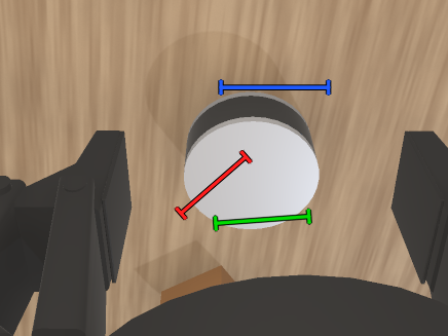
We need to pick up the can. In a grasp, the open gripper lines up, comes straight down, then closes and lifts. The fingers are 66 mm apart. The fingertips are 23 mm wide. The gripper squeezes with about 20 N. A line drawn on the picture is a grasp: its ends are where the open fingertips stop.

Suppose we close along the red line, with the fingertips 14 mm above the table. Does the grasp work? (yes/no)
no
